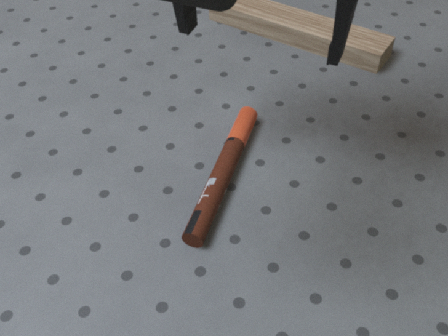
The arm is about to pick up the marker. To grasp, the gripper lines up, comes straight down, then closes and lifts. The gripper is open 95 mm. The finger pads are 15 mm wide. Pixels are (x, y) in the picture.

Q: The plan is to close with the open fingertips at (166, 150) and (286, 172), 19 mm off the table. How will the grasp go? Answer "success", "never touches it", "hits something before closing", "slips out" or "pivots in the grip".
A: never touches it
